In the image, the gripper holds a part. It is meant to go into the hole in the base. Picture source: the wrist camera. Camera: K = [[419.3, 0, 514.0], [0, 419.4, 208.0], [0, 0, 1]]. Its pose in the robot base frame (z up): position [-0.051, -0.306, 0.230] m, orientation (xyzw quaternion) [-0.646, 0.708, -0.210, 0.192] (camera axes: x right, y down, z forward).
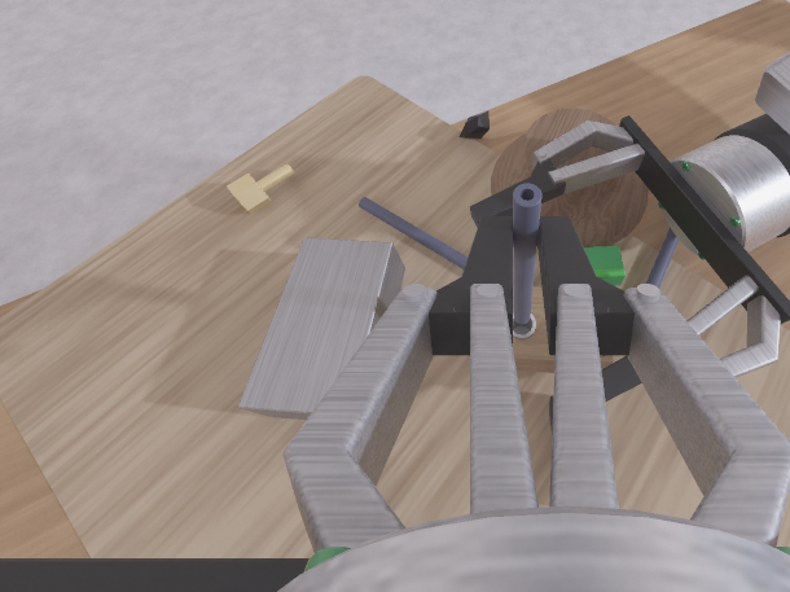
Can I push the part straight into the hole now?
Yes. It's lined up and straight, so guide it straight in.
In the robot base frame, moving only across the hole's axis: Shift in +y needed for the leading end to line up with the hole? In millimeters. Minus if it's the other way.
-0.1
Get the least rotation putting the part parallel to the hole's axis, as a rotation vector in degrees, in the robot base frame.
[0, 0, 0]
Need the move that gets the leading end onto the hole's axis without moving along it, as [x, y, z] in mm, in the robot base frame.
[-0.1, -0.1, 0.0]
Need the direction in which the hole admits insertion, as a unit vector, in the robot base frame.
[0.00, 0.00, -1.00]
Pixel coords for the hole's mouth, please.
(521, 323)
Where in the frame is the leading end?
(522, 316)
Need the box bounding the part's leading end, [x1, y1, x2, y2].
[513, 308, 530, 324]
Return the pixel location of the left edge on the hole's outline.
(511, 323)
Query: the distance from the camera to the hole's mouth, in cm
20.9 cm
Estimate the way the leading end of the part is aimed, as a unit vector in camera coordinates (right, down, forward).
[0.00, 0.54, 0.84]
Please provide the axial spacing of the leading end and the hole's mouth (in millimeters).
11.0 mm
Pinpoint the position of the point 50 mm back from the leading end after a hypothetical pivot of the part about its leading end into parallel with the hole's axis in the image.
(524, 270)
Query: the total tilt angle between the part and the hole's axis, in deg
0 deg
